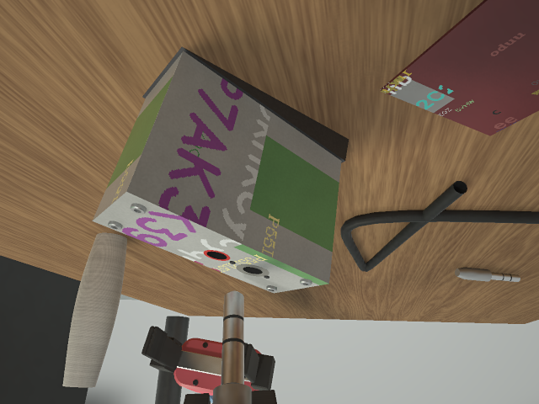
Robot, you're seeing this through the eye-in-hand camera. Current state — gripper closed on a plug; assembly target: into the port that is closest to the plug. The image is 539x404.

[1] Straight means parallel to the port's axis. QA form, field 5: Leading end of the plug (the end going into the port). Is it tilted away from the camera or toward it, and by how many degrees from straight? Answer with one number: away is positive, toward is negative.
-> 19°
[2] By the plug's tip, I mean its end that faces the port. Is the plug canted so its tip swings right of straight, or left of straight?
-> Left
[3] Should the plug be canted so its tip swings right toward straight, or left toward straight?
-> Right
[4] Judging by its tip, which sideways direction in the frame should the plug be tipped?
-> Right
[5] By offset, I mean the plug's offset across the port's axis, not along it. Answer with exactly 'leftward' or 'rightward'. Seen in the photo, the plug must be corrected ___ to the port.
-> rightward
